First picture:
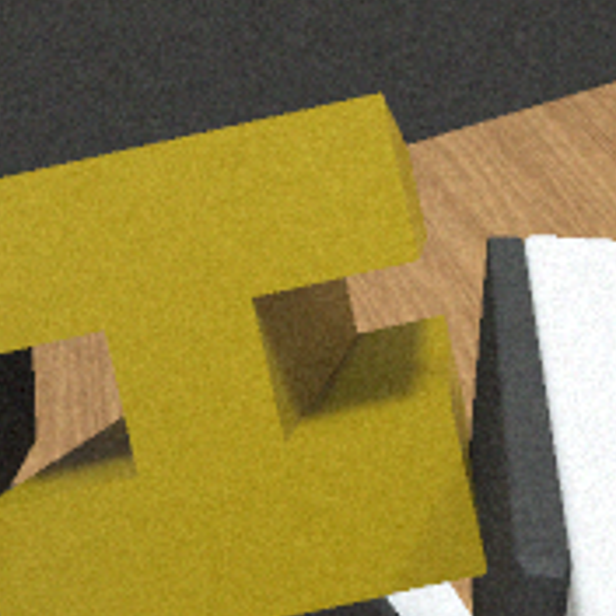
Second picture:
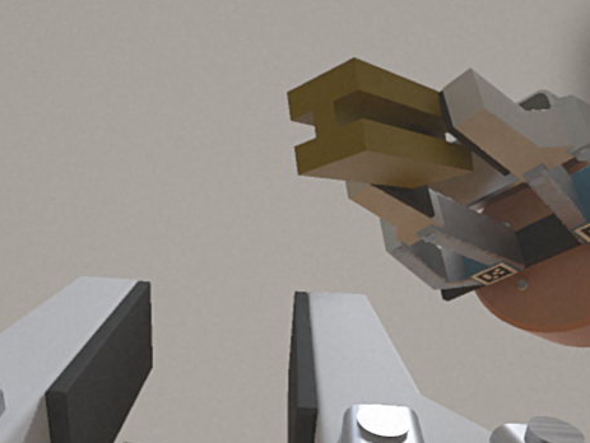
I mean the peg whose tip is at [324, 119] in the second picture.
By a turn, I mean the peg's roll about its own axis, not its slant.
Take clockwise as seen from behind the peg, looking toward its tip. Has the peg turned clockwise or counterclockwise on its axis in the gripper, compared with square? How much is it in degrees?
counterclockwise, 16°
